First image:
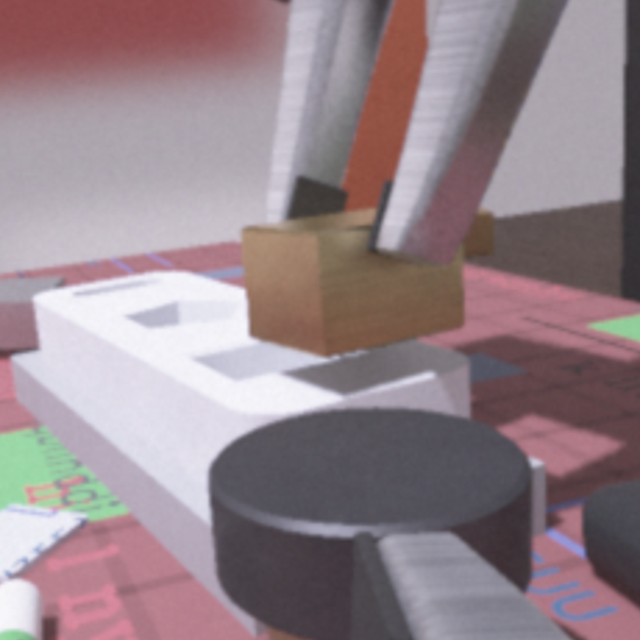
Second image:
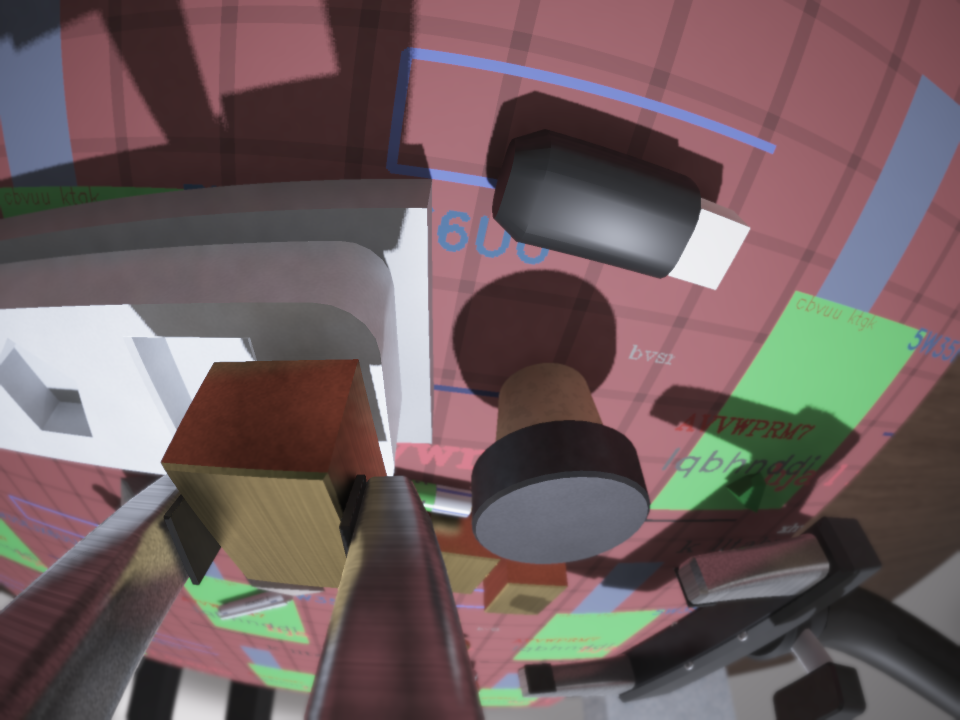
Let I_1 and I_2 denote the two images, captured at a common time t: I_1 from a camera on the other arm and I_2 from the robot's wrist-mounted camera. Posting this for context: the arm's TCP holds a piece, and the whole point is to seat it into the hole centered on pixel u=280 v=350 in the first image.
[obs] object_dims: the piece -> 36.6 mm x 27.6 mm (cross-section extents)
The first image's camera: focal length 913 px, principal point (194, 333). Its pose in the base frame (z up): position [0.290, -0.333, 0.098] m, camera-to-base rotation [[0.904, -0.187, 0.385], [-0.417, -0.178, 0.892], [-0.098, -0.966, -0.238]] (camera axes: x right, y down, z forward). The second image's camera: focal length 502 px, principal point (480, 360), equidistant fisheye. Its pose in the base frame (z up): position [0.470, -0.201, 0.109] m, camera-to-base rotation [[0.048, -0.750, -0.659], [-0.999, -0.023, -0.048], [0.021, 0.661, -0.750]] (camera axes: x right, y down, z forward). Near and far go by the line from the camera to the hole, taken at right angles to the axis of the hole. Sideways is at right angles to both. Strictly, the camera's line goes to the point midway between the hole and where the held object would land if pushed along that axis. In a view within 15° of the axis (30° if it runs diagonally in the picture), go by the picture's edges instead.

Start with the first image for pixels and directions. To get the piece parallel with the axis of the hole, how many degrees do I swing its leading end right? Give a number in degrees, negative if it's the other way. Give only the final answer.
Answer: 1
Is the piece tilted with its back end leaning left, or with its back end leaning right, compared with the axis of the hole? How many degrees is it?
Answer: 1 deg right
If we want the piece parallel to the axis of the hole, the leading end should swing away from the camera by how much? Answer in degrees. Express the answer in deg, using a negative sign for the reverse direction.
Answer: 2
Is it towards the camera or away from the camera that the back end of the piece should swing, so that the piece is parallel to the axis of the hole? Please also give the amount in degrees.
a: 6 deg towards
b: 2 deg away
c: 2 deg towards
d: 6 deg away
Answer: c
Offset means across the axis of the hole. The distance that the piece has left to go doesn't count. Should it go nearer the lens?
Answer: No
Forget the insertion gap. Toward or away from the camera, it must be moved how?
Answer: Away from the camera
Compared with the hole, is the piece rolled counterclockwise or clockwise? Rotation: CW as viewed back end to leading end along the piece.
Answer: Counterclockwise
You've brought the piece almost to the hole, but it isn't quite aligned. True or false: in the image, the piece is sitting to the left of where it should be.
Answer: False
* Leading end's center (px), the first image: (354, 334)
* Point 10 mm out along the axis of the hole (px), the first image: (277, 309)
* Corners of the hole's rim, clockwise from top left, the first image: (185, 353), (315, 325), (381, 346), (238, 379)
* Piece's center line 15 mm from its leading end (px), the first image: (351, 265)
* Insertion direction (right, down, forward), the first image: [0.10, 0.97, 0.24]
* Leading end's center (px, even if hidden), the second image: (309, 430)
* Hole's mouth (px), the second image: (210, 407)
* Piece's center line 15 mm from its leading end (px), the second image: (289, 492)
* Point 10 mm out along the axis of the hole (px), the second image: (195, 441)
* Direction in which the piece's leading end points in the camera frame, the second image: [0.00, -0.64, 0.77]
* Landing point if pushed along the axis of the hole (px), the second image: (317, 400)
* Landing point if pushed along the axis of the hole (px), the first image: (356, 370)
